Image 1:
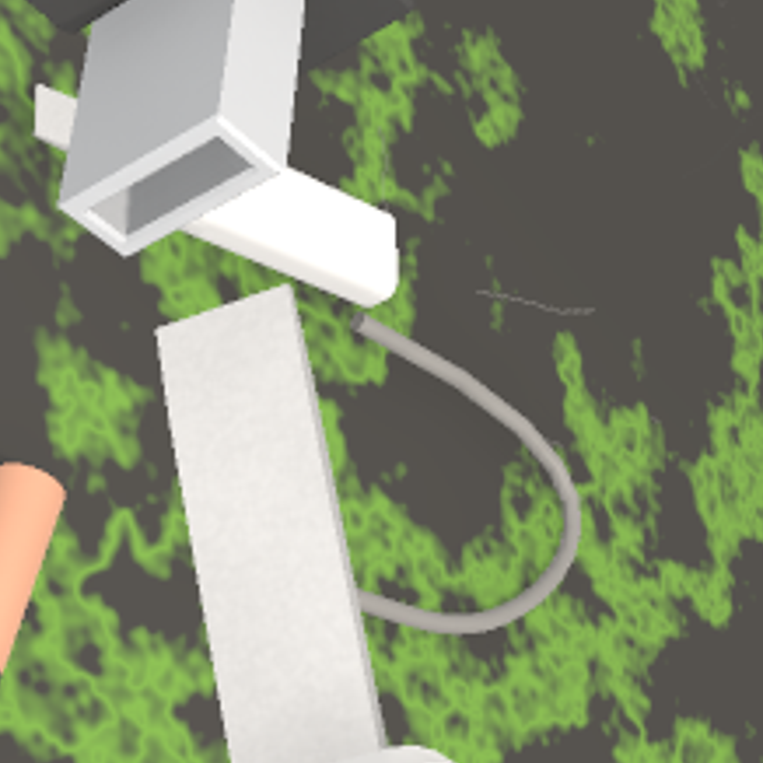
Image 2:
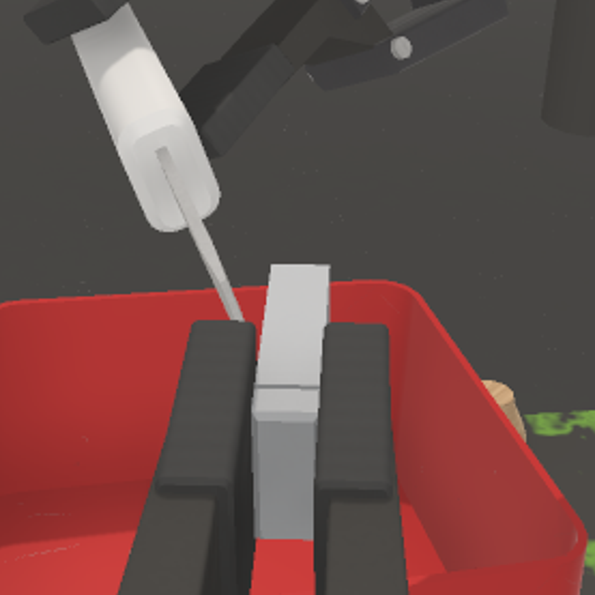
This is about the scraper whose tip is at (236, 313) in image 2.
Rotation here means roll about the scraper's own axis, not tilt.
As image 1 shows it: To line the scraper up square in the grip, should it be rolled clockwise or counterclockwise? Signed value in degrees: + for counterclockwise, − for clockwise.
-17
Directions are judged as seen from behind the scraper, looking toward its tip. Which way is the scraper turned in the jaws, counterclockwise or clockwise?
counterclockwise
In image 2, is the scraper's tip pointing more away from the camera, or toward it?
toward
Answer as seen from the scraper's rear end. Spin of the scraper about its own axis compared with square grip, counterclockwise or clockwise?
counterclockwise
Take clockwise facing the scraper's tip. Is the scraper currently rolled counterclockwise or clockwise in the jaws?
clockwise
